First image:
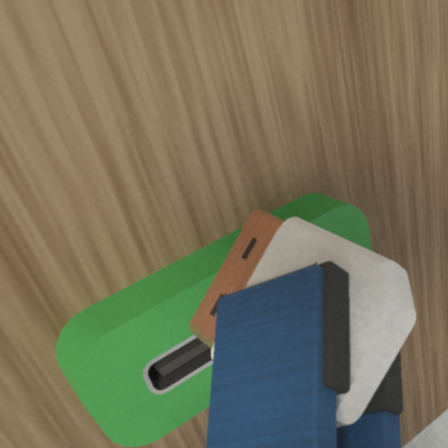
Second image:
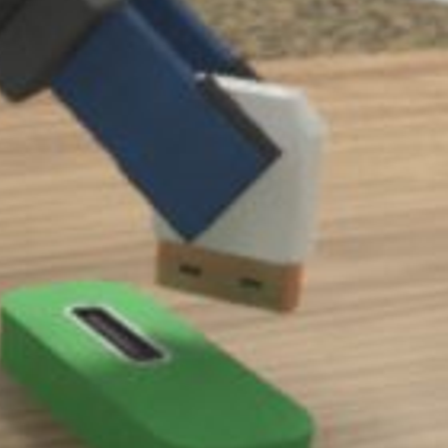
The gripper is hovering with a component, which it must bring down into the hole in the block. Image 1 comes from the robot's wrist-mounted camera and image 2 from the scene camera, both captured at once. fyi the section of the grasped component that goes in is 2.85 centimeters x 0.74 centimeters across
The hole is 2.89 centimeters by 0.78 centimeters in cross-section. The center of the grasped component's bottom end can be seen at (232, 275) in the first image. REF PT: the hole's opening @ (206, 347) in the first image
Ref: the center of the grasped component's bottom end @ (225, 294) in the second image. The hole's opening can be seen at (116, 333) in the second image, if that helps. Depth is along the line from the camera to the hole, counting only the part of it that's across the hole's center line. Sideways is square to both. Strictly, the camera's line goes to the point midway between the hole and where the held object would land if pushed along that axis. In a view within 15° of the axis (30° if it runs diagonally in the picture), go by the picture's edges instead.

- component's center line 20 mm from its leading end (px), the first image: (292, 313)
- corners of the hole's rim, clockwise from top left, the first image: (144, 368), (253, 303), (261, 329), (156, 394)
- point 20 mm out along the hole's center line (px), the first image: (255, 387)
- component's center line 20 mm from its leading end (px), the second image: (234, 196)
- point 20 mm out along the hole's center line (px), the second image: (124, 236)
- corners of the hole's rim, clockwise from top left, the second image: (65, 309), (99, 304), (170, 358), (134, 363)
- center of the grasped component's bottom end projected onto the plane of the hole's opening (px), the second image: (220, 336)
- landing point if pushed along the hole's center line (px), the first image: (210, 261)
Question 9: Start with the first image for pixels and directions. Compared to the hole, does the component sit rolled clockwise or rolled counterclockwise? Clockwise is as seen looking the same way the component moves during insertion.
counterclockwise
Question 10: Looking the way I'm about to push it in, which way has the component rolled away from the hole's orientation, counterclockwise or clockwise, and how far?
Counterclockwise, 38°.
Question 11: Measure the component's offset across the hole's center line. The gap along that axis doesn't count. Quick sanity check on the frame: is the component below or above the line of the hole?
Above
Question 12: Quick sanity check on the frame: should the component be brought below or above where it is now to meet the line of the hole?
Below
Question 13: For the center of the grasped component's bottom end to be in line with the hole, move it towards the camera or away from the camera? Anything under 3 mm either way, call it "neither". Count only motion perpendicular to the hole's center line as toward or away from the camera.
away
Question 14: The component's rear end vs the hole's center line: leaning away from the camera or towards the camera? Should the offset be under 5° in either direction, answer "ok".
ok
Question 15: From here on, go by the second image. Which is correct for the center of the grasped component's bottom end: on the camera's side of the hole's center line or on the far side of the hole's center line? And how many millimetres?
3 mm to the far side
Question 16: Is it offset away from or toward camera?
Away
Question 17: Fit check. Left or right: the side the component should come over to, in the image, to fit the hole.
Left
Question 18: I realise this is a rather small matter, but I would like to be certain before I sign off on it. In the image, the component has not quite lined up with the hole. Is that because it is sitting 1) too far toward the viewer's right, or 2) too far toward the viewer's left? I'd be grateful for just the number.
1
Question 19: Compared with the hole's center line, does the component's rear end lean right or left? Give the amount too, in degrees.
1° left
